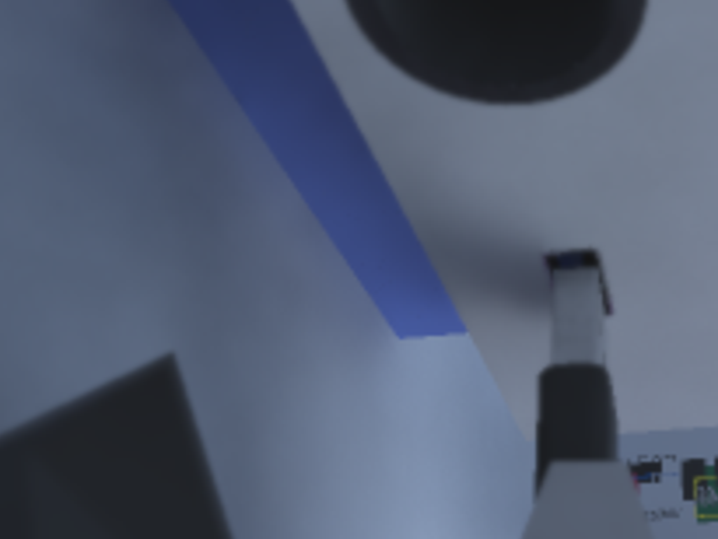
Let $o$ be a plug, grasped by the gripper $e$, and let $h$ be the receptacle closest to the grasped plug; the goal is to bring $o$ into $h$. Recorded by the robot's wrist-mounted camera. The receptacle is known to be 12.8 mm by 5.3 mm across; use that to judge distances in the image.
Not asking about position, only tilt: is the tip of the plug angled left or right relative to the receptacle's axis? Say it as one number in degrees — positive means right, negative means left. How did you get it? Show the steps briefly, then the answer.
Tip at (582, 301)
10 mm back along its center line: (580, 382)
If it were straight, that would be at (584, 385)
The difference has a component of 3.5 px left
At about 9.63 px/mm, that's 3.5 / 9.63 = 0.4 mm
Its tail end leans asin(0.4 / 10) = 2° that way, so its tip points right
Final answer: +2
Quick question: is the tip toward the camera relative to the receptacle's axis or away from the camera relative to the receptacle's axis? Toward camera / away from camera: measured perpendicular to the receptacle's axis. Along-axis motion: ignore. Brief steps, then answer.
Tip at (582, 301), receptacle at (579, 285)
Gap along the axis ≈ 1.0 mm
Pushed straight in, it lands at (581, 293)
Its miss has a component of 7.5 px away from the camera
Scale that way ≈ 5.05 px/mm
Offset = 7.5 / 5.05 = 1.5 mm
Final answer: Away
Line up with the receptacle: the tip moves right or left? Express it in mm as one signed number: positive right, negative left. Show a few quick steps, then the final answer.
Tip at (582, 301), receptacle at (579, 285)
Gap along the axis ≈ 1.0 mm
Pushed straight in, it lands at (581, 293)
Its miss has a component of 2.2 px right
Scale that way ≈ 9.34 px/mm
Offset = 2.2 / 9.34 = 0.2 mm
Final answer: -0.2
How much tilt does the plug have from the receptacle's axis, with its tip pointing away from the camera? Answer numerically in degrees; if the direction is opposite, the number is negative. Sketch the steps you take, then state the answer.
If it were straight, the plug would be seen about 59° from end-on
It's seen about 54° from end-on
Its tail end leans 59 - 54 = 5° toward the camera, so its tip points away from the camera
Final answer: +5
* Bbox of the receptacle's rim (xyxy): [543, 249, 611, 318]
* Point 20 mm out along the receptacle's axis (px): (584, 460)
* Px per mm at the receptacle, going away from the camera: 5.1
